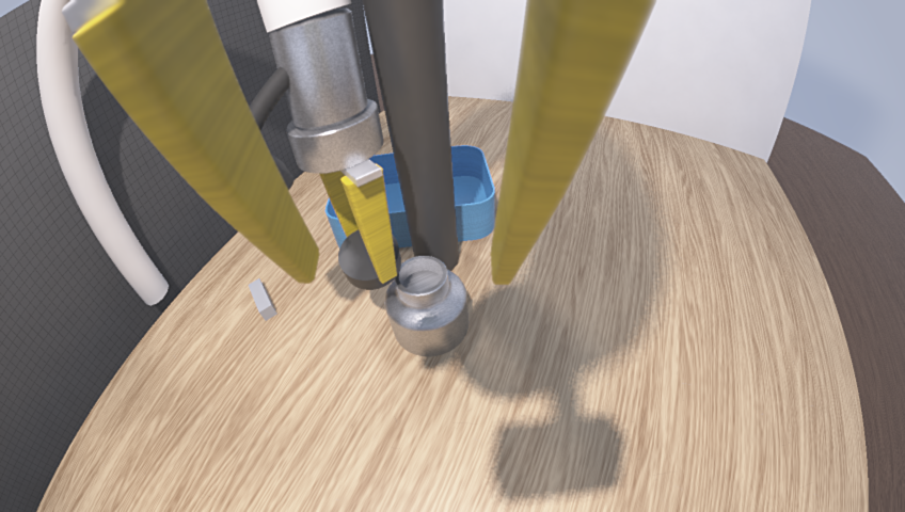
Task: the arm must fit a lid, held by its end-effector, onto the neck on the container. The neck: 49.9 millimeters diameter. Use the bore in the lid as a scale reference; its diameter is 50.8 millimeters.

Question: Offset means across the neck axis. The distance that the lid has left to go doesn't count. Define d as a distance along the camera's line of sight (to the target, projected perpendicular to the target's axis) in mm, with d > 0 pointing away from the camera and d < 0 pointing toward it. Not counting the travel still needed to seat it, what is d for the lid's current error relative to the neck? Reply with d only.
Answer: 17

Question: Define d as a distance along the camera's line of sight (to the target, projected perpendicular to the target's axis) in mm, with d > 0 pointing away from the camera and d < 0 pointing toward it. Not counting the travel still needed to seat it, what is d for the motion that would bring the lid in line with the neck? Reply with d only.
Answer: -17

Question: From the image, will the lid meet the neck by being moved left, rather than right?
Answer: No

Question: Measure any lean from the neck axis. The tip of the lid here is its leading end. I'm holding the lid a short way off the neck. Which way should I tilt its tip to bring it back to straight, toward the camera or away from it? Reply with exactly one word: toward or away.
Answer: toward

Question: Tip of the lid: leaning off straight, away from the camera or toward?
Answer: Away
